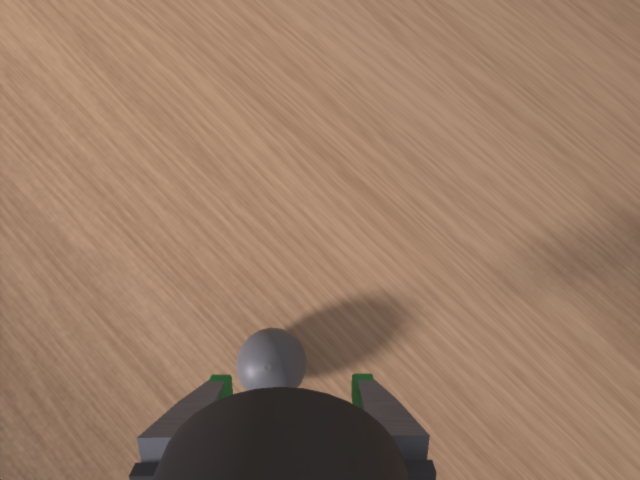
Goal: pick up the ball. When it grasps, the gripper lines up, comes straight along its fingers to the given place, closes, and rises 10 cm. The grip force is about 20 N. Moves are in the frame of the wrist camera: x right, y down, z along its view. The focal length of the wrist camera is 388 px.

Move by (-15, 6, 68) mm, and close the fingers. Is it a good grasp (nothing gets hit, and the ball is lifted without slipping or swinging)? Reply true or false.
true

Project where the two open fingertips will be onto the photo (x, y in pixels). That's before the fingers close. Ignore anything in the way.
(233, 353) and (318, 353)

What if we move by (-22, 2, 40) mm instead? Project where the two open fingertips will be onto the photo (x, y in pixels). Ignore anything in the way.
(209, 362) and (305, 362)

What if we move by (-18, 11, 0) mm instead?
(192, 409) and (311, 408)

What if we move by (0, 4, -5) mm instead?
(229, 399) and (351, 398)

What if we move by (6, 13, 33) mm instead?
(258, 387) and (358, 386)

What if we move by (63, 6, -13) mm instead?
(377, 413) and (505, 412)

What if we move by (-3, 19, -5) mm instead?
(223, 433) and (345, 432)

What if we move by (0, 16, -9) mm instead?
(228, 432) and (353, 431)

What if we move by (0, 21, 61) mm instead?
(255, 382) and (343, 382)
